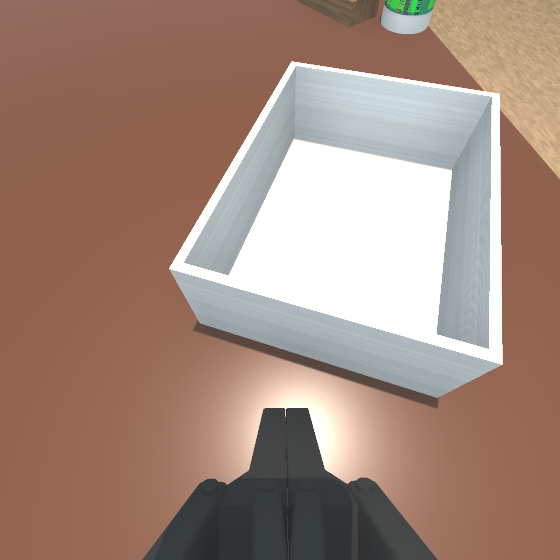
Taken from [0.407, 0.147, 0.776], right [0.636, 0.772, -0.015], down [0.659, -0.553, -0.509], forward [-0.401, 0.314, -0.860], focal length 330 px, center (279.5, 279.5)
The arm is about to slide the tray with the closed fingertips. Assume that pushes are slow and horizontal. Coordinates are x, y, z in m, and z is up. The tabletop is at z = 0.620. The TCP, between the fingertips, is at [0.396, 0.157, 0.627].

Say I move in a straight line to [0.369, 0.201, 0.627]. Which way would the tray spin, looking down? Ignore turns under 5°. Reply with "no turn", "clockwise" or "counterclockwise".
no turn

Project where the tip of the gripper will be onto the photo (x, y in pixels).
[320, 322]

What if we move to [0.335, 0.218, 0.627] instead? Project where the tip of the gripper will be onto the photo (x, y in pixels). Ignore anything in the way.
[299, 259]
